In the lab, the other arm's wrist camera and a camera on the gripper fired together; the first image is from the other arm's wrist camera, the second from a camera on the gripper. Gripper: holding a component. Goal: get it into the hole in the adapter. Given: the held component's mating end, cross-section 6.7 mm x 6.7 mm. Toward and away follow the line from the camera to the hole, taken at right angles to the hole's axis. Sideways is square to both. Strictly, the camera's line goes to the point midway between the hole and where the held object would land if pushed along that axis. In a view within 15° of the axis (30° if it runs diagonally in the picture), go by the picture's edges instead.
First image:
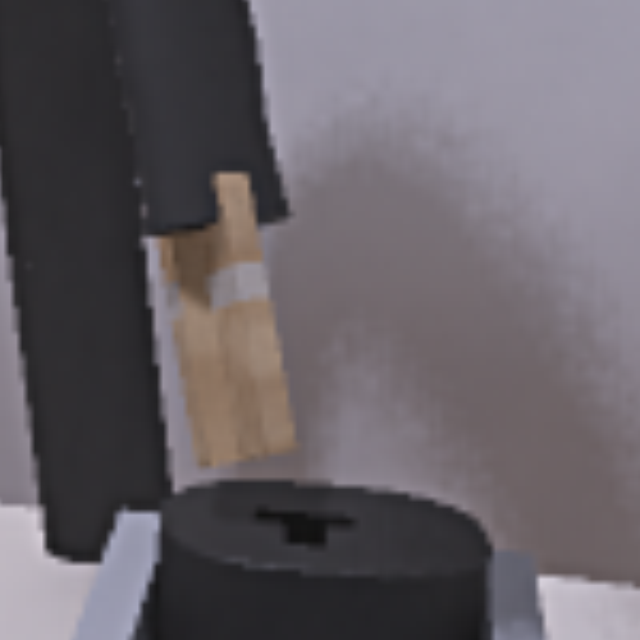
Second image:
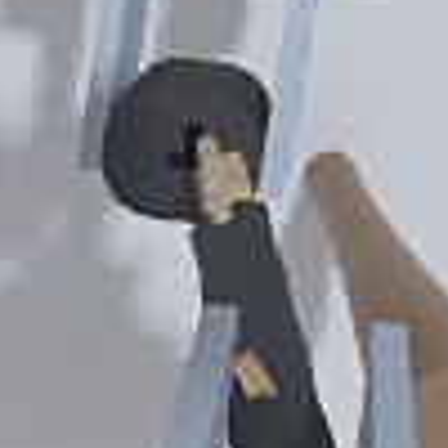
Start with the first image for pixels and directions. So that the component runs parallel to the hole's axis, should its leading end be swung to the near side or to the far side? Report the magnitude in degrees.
15.1° to the far side

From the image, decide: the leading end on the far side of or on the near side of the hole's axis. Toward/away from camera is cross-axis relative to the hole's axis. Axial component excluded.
Near side

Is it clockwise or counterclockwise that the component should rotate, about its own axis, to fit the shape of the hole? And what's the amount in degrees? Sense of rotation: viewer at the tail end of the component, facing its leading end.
28.1° clockwise

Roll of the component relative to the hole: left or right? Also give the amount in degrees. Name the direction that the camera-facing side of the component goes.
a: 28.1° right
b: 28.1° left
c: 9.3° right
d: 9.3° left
a
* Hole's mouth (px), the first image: (305, 528)
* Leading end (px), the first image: (261, 457)
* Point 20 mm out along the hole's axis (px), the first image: (332, 242)
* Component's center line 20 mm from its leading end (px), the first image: (209, 170)
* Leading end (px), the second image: (213, 153)
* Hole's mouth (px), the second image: (192, 147)
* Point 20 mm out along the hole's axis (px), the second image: (170, 193)
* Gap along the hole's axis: 5 mm
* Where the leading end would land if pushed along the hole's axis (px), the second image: (217, 143)
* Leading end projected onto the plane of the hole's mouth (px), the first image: (254, 529)
